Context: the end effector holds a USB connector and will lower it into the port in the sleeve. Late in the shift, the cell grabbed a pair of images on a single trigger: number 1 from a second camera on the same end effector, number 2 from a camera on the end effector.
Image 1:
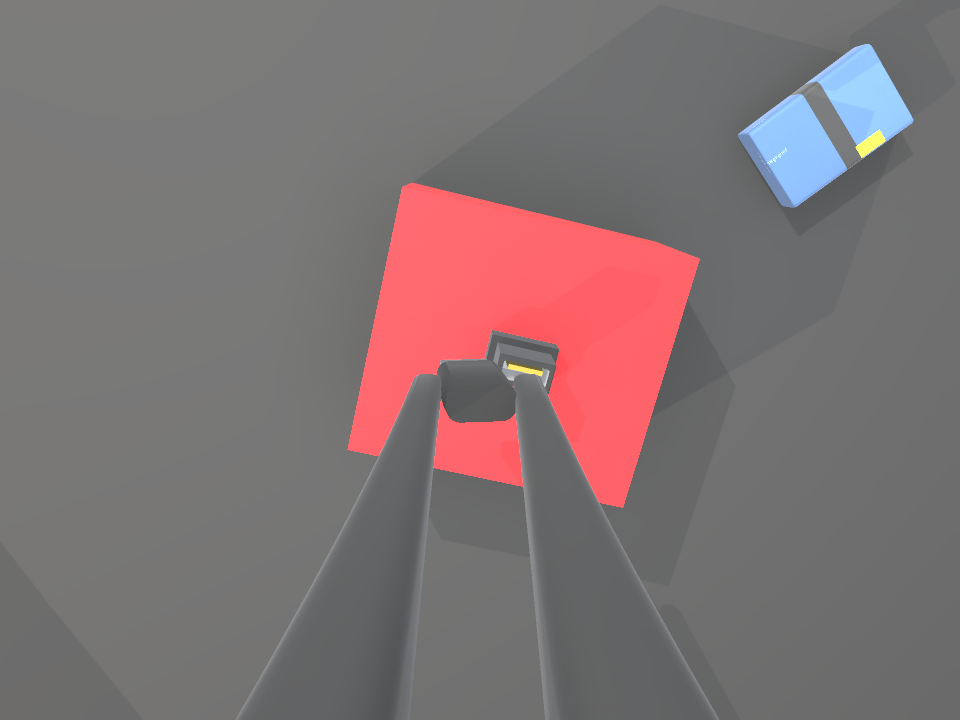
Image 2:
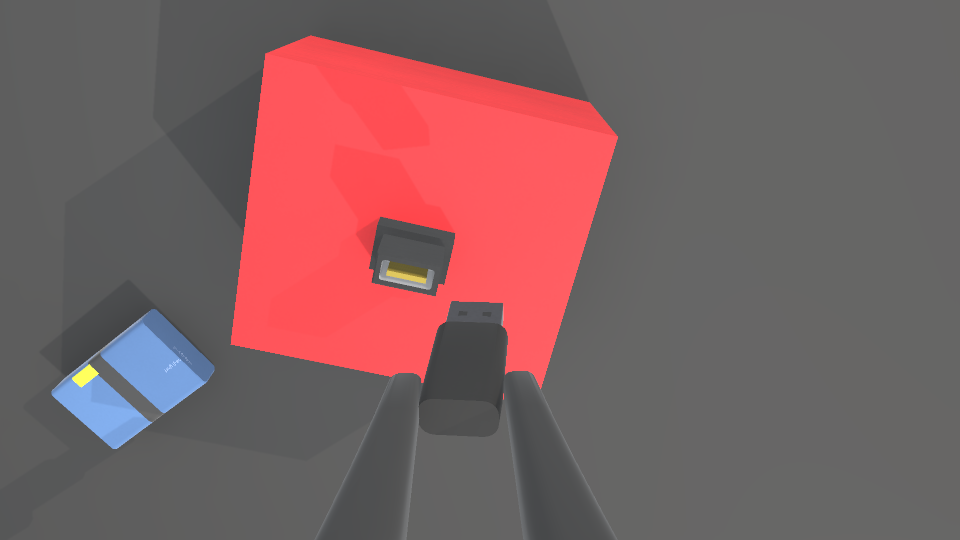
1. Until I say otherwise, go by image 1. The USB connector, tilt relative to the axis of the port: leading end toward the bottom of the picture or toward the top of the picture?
Down
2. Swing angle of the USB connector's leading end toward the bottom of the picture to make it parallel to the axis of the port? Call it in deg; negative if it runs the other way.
-4
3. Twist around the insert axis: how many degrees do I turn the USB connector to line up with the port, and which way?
13°, clockwise
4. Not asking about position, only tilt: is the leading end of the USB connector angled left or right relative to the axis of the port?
Left
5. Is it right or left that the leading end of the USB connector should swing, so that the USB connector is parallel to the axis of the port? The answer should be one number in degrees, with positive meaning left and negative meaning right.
-5
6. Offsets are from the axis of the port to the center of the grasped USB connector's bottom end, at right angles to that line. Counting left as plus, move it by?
-16.8 mm
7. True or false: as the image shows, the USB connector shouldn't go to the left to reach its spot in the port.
True
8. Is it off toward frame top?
Yes
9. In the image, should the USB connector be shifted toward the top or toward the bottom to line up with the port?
Toward the bottom
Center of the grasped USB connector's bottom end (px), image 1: (463, 367)
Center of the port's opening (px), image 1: (524, 374)
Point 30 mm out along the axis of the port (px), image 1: (536, 407)
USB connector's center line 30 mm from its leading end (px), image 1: (476, 393)
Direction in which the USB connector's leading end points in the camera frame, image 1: [-0.11, -0.18, 0.98]
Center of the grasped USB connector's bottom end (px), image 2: (477, 309)
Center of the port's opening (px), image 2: (406, 274)
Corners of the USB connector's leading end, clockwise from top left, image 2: (450, 300), (503, 302), (503, 319), (451, 317)
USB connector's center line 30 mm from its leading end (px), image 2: (463, 386)
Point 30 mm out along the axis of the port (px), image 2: (393, 332)
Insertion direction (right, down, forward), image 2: [0.00, -0.38, 0.93]
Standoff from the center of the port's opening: 10.0 mm
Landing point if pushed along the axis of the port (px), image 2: (477, 292)
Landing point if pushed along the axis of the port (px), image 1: (462, 358)
